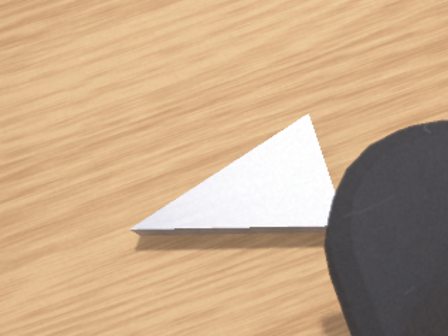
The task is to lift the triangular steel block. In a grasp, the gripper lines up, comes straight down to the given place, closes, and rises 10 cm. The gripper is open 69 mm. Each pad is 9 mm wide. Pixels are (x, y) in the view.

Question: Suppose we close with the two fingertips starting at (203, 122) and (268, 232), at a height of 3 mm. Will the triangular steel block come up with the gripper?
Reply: No.
